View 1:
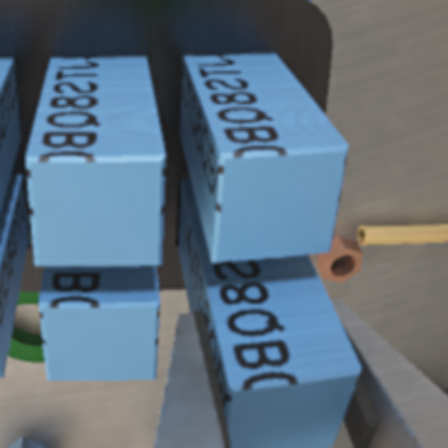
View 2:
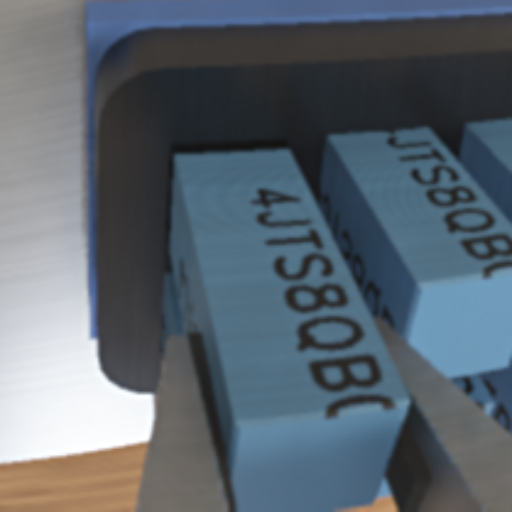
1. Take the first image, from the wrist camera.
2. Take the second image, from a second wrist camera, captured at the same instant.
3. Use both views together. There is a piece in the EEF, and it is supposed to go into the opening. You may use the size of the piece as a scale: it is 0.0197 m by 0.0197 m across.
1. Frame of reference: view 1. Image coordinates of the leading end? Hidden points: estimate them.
(222, 211)

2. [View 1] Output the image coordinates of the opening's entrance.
(221, 208)

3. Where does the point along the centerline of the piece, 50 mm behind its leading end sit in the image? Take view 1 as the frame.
(272, 371)

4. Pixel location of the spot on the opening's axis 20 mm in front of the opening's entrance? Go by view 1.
(237, 260)

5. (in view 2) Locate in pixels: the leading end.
(227, 199)

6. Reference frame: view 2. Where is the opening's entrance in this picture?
(226, 192)

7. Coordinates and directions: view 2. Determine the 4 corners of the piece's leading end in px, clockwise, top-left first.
(177, 156), (284, 150), (274, 239), (173, 245)

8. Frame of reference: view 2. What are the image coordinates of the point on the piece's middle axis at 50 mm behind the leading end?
(292, 405)

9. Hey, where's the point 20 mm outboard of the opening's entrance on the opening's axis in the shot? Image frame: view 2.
(247, 258)

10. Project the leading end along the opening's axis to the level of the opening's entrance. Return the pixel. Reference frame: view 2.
(226, 194)

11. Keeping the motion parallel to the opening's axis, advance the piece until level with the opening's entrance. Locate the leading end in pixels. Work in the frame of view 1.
(221, 207)

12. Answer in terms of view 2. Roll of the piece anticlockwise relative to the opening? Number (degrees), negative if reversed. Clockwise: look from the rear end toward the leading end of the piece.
0

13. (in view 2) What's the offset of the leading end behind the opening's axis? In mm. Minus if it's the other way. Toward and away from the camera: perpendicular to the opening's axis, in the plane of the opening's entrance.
0
